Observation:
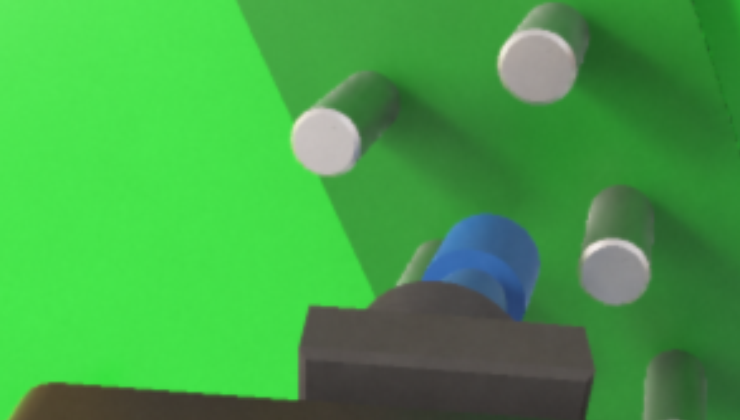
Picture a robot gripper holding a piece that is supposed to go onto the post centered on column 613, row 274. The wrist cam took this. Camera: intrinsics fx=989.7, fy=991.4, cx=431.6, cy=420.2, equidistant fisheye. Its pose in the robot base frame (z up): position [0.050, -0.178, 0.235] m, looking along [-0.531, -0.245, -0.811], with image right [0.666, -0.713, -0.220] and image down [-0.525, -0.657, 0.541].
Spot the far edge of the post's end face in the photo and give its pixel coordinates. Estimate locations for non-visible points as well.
(604, 302)

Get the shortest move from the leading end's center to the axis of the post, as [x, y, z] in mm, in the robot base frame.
[16.6, -19.4, 0.0]

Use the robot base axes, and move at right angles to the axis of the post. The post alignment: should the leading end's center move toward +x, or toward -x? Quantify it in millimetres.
17 mm +x

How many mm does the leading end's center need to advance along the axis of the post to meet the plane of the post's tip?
1 mm

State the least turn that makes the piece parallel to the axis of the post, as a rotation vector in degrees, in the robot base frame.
[1, 1, 0]

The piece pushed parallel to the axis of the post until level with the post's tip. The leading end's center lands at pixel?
(491, 257)

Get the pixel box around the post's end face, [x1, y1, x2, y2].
[581, 245, 645, 303]

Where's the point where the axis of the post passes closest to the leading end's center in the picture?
(613, 277)

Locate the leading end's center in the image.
(490, 259)

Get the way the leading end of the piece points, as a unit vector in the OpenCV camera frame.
[0.24, -0.54, 0.80]

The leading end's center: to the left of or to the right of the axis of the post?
Left

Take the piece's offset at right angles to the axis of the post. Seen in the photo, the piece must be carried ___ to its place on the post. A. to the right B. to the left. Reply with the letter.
A
